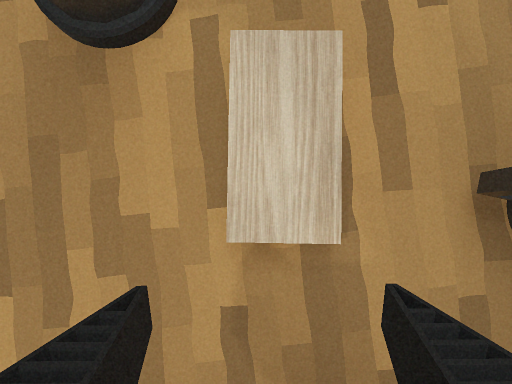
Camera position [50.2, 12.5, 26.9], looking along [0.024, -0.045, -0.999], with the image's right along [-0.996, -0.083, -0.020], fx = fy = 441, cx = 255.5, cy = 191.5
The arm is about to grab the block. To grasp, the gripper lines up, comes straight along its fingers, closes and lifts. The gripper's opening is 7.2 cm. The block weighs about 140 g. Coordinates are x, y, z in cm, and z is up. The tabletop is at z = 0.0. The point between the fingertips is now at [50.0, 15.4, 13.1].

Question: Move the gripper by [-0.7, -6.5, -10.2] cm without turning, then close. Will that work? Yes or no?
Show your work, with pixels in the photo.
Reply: Open fingertips: [222, 149] and [354, 147]
Their height above the table: 2.9 cm
Way in: clear.
The fingers overlap it by 0.7 cm from their tips.
Width at the pads: 6.0 cm
Once gripped, the pads press on it head-on.
Weight: about 140 g
Center of mass: [283, 140]
The pads can hold that.
Answer: Yes

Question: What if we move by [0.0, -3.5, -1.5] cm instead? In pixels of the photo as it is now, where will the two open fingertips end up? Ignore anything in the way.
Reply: [170, 196] and [378, 193]

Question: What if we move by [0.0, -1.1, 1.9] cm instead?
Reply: [135, 282] and [405, 280]

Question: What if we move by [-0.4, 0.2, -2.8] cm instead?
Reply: [177, 298] and [372, 297]

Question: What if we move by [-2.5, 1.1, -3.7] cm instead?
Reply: [233, 321] and [418, 320]

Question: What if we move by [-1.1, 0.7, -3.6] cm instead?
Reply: [199, 308] and [385, 306]

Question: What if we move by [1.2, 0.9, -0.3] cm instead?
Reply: [112, 329] and [339, 327]

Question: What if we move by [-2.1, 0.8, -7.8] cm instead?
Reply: [233, 294] and [382, 292]

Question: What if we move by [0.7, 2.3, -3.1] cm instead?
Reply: [148, 349] and [339, 348]
